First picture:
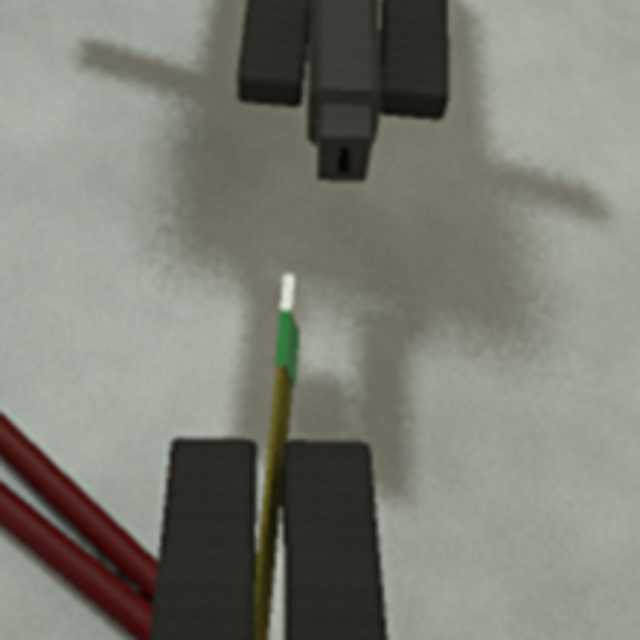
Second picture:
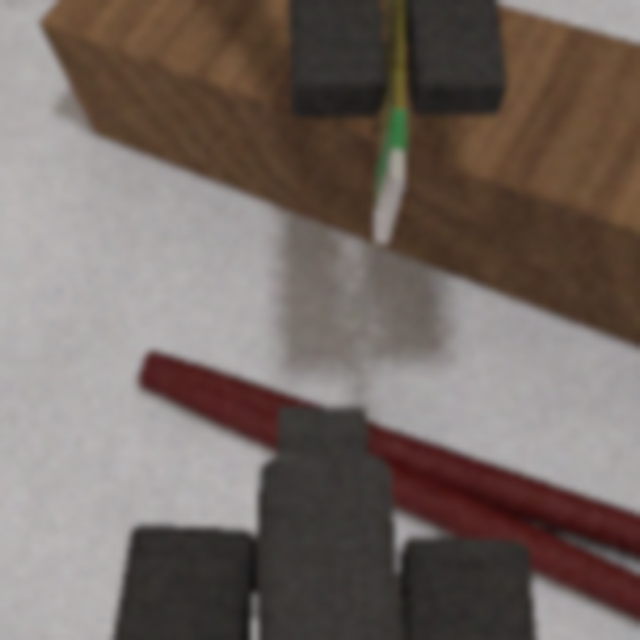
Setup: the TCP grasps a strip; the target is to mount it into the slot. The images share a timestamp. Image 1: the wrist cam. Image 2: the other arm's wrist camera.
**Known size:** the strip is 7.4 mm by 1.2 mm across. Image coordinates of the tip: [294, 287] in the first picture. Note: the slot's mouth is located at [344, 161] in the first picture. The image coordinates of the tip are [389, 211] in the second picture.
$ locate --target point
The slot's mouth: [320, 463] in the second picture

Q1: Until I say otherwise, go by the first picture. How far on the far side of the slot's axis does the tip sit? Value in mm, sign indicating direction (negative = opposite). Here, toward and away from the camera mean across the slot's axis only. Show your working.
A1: The first picture: tip at [294, 287], slot at [344, 161]
The second picture: tip at [389, 211], slot at [320, 463]
Let g be the gap along the axis, d the offset away from the first picture's camera, and s the offset to the right in the first picture
s ≈ -6.3 mm
In the first picture it looks 14.4 mm out along the axis: 0.9 g + 0.43 d + 0.01 s = 14.4
In the second picture it looks 20.2 mm out along the axis: 0.74 g - 0.67 d + 0.06 s = 20.2
Solving: g = 20.1 mm, d = -8.5 mm
Answer: -8.5
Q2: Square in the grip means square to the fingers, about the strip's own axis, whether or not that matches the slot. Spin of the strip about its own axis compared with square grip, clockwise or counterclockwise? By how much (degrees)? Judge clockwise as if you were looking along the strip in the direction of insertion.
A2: counterclockwise, 10 degrees
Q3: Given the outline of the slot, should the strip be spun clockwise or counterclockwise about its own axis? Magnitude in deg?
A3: clockwise, 10 degrees
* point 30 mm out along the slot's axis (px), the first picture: [347, 399]
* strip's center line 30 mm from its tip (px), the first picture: [263, 583]
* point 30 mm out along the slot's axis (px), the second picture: [311, 209]
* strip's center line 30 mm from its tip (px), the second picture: [394, 20]
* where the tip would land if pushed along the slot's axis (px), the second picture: [406, 385]
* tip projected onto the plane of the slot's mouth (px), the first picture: [296, 132]
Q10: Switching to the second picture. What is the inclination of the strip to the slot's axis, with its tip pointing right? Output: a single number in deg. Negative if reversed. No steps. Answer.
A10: -5
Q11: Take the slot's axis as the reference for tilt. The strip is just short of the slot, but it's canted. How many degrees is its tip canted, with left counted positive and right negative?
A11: +5°
